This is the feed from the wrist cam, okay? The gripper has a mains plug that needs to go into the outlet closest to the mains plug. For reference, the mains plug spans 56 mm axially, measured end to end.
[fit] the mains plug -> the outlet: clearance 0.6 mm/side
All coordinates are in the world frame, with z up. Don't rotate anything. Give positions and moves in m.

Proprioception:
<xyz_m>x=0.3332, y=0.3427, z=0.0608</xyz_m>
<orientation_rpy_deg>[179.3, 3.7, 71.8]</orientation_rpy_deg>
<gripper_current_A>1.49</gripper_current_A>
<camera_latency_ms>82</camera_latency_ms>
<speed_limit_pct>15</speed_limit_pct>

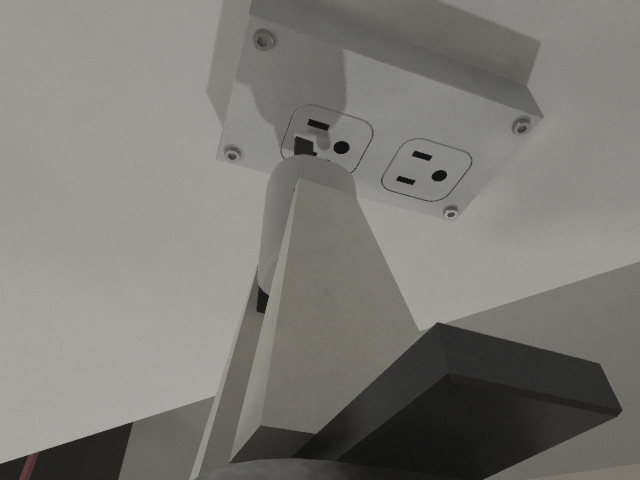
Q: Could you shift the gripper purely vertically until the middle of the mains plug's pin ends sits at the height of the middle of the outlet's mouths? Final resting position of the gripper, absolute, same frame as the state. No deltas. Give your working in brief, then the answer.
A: Now at x=0.3332, y=0.3427, z=0.0608
Move by x=0.0000, y=0.0000, z=-0.0049
x: 0.3332 + 0.0000 = 0.3332
y: 0.3427 + 0.0000 = 0.3427
z: 0.0608 - 0.0049 = 0.0559
Answer: x=0.3332, y=0.3427, z=0.0559
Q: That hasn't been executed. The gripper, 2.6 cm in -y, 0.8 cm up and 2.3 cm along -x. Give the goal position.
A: x=0.3102, y=0.3167, z=0.0688
